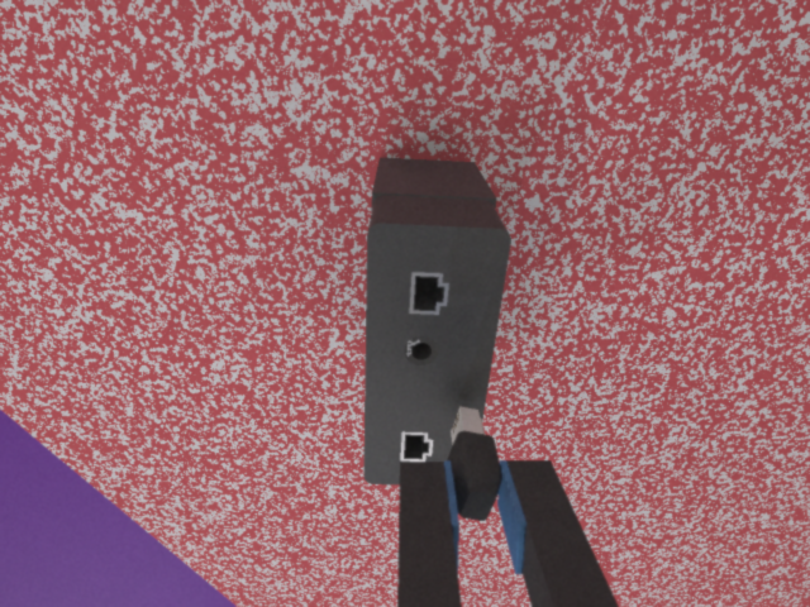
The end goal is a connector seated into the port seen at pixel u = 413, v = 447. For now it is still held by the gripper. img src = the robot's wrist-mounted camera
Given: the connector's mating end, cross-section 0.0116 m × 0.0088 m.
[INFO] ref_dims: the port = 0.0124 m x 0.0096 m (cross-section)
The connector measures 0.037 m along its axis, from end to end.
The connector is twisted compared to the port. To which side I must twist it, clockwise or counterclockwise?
Counterclockwise
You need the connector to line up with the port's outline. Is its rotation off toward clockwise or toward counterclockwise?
It's off toward clockwise.
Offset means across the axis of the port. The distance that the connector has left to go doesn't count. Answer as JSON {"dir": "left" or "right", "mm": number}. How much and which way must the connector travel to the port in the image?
{"dir": "left", "mm": 19.2}
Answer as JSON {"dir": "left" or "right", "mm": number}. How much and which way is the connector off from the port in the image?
{"dir": "right", "mm": 19.2}
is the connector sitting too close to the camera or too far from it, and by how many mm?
too close to the camera, 16.5 mm
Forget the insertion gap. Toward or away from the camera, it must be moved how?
Away from the camera
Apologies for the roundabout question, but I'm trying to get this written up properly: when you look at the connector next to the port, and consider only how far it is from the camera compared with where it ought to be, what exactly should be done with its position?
Move it farther from the camera
